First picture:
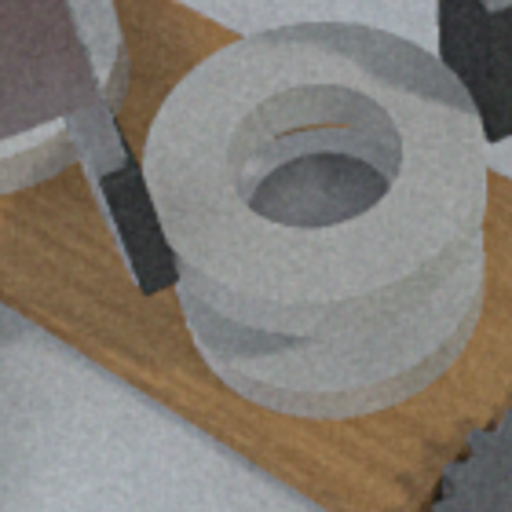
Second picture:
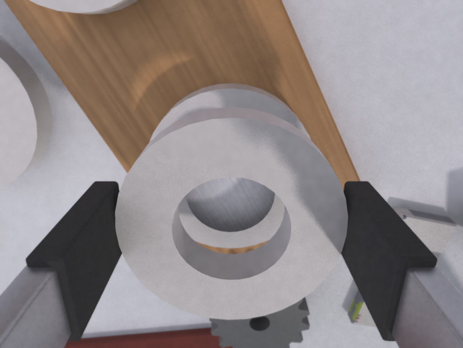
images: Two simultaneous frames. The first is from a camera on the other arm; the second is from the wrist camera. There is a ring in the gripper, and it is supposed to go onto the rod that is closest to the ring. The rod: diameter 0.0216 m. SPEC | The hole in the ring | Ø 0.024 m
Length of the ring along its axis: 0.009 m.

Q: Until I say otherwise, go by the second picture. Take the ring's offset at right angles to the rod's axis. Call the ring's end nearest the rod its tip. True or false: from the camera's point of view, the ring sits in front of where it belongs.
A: False

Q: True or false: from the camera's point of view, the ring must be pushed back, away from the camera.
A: False

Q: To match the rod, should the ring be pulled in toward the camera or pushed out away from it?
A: Pulled in
